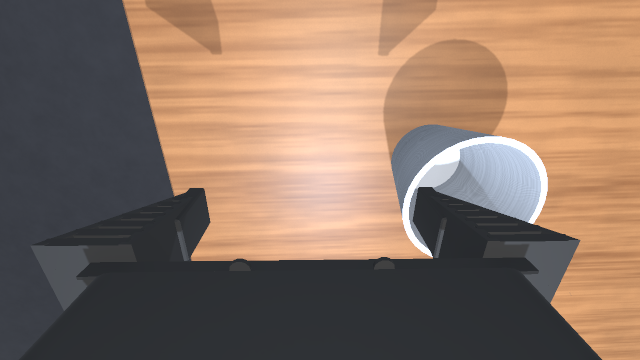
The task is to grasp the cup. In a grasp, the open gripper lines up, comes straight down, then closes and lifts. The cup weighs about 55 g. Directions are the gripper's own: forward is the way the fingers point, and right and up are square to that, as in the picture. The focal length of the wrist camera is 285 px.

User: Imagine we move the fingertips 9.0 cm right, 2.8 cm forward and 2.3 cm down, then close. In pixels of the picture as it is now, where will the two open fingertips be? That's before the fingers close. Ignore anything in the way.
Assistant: (399, 215) and (554, 214)

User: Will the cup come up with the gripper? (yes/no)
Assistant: no
